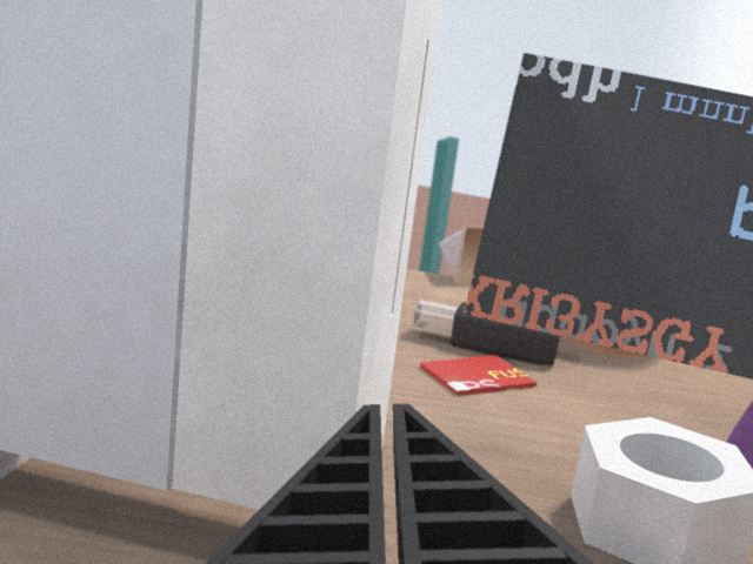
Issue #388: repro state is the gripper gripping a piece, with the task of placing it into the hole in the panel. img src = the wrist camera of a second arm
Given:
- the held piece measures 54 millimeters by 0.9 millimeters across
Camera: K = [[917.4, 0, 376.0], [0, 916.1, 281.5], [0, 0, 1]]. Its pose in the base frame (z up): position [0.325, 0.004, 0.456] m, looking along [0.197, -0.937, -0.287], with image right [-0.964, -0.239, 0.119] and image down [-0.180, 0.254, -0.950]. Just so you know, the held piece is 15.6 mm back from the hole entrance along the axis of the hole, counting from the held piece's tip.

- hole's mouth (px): (409, 184)
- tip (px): (493, 183)
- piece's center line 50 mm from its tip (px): (745, 235)
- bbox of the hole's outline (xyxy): [392, 48, 427, 309]
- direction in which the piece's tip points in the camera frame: [-0.97, -0.22, 0.12]
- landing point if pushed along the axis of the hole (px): (417, 171)
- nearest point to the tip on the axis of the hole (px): (487, 196)

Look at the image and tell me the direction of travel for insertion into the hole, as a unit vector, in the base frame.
[1.00, 0.00, 0.00]

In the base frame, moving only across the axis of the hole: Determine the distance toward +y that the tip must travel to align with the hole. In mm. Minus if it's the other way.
8

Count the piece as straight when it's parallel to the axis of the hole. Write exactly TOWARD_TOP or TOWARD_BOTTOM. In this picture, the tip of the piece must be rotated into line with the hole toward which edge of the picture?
TOWARD_BOTTOM

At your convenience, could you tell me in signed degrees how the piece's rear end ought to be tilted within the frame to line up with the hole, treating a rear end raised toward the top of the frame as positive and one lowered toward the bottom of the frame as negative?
+3°

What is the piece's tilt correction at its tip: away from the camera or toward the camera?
The tip needs 4° away from the camera.

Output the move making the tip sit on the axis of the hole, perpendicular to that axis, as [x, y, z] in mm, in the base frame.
[0.0, 7.7, -1.5]

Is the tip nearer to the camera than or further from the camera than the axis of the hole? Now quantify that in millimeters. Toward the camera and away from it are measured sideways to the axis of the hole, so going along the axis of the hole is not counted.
further, 7 mm

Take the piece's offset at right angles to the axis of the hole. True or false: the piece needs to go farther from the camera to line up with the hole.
False

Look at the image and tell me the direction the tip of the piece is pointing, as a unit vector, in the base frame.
[1.00, 0.06, 0.06]

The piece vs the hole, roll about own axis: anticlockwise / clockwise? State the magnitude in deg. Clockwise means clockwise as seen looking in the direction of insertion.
clockwise, 18°
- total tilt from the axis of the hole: 5°
